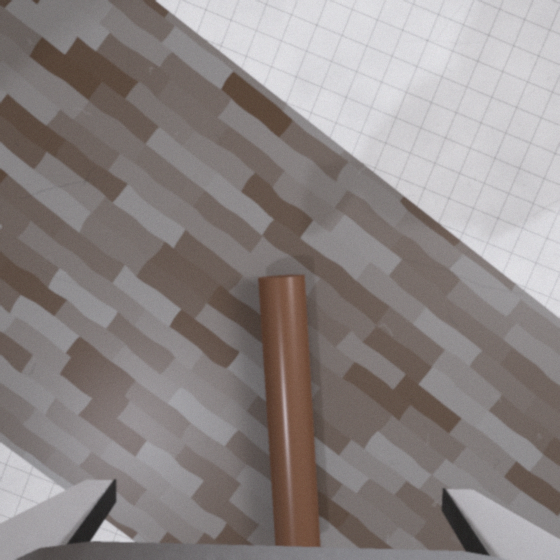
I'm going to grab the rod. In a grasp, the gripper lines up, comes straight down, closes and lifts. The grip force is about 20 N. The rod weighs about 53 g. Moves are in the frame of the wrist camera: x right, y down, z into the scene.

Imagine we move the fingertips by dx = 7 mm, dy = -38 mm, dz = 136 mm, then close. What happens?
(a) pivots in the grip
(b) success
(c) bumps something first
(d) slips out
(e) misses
b

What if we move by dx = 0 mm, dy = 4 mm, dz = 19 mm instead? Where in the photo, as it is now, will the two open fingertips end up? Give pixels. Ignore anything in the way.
[140, 473] and [418, 480]

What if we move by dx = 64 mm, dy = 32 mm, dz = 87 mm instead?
[345, 478] and [529, 483]

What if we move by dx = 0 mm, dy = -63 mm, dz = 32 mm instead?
[152, 232] and [406, 238]

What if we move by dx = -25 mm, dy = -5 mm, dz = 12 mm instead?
[35, 450] and [328, 458]
